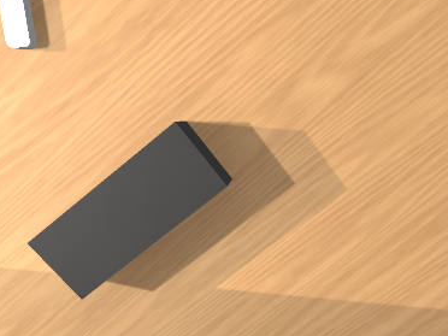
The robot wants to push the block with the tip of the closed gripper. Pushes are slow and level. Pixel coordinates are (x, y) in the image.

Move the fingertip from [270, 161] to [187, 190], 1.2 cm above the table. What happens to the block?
It slides along with almost no turn.
